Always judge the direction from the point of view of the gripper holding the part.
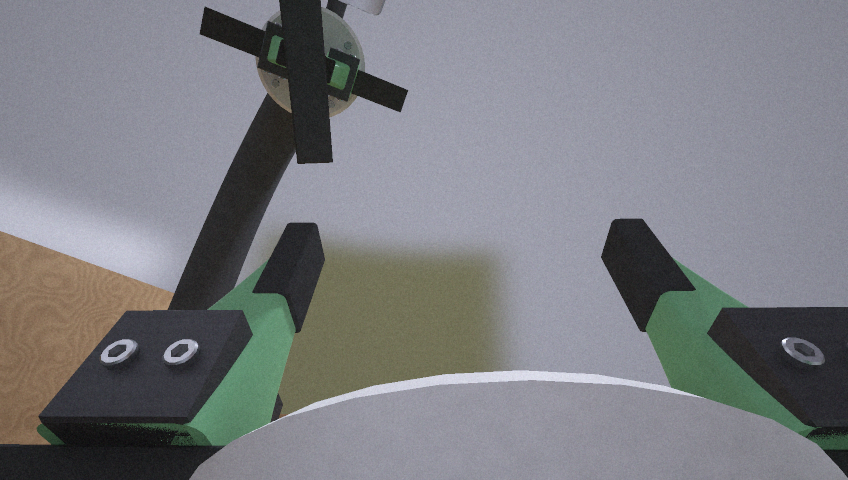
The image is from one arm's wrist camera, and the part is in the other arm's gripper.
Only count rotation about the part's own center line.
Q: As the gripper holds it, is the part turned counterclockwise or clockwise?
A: clockwise
